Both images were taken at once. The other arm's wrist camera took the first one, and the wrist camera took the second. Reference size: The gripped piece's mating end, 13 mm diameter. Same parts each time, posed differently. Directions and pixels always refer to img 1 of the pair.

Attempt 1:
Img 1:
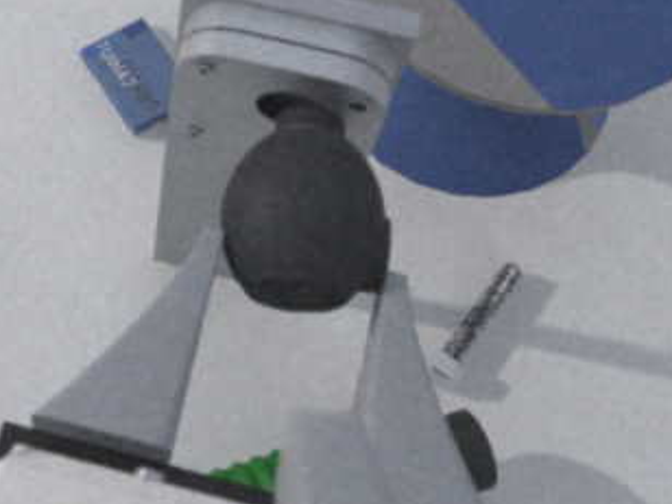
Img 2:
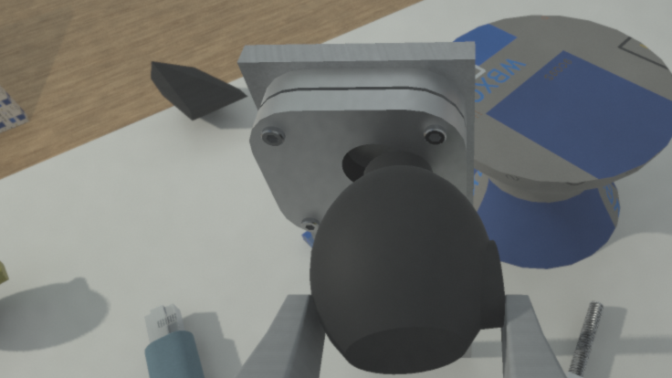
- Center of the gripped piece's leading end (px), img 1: (310,120)
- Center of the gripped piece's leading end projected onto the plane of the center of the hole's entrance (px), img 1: (311,114)
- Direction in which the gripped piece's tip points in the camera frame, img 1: [0.14, -0.89, 0.43]

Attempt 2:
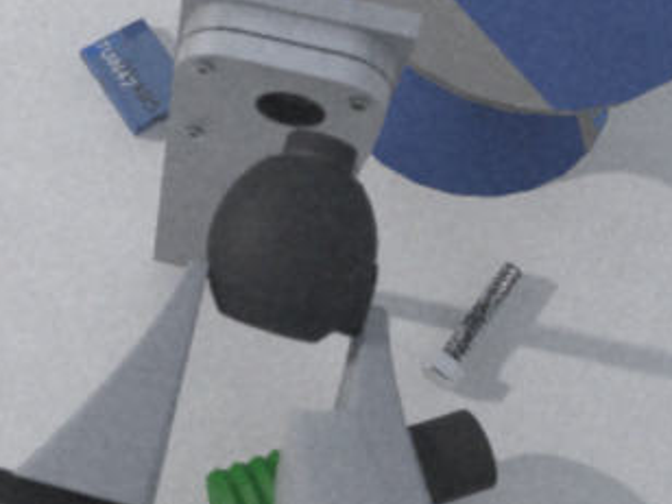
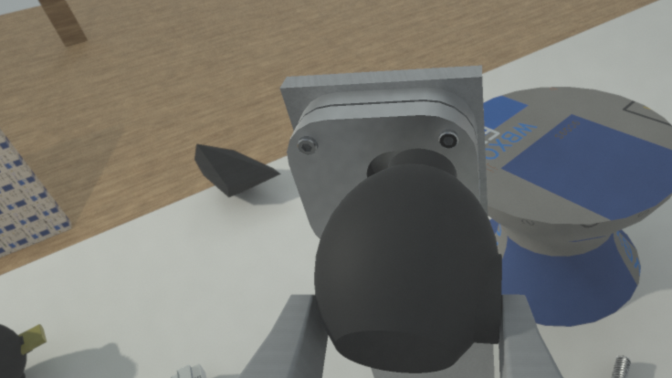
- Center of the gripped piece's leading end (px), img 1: (323,141)
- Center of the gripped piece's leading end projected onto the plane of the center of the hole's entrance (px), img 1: (333,98)
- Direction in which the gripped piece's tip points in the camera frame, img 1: [0.31, -0.93, 0.19]

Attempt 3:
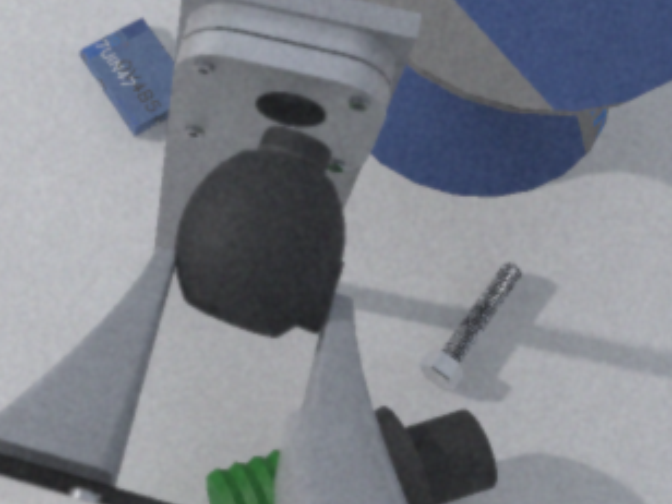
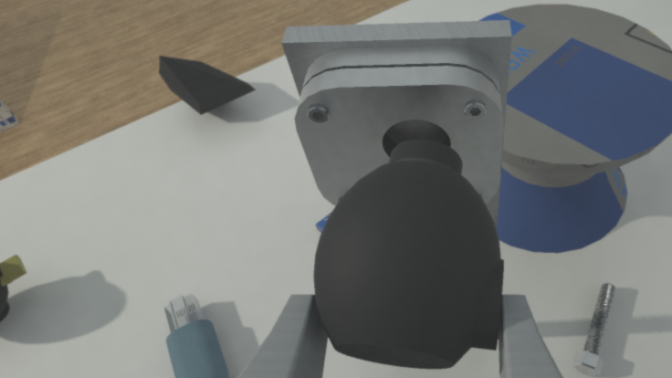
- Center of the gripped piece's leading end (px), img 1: (299,140)
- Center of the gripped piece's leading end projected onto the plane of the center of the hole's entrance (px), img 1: (307,100)
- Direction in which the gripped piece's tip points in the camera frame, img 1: [0.38, -0.90, 0.22]
